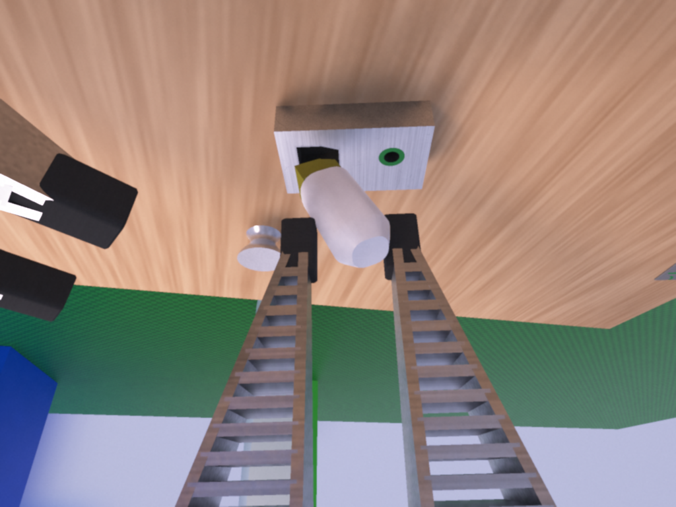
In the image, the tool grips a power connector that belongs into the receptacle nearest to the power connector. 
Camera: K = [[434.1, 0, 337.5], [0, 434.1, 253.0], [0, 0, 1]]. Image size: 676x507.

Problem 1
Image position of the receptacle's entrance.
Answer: (318, 159)
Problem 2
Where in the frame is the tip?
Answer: (316, 176)
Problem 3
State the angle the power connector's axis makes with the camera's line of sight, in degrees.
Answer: 35°
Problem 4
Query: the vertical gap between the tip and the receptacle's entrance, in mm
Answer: 11.8 mm
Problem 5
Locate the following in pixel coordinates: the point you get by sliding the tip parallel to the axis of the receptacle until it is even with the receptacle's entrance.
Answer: (317, 151)
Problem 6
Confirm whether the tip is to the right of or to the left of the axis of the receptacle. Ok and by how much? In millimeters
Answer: Left, 0.6 mm
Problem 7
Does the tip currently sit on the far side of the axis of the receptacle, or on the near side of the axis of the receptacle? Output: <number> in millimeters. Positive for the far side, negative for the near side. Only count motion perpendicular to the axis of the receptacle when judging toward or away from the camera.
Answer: -4.3
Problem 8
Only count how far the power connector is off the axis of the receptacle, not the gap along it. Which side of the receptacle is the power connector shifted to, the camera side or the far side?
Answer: The camera side, 4.3 mm.
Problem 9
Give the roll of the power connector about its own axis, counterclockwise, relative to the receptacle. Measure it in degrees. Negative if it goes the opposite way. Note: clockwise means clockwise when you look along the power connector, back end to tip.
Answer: 0
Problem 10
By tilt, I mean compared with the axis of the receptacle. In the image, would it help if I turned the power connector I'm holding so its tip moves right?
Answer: Yes
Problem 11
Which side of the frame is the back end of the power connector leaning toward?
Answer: Right
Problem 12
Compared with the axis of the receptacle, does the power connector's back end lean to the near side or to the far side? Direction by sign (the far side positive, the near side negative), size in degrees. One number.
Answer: -21
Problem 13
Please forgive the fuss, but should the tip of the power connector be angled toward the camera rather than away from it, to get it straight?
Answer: Yes
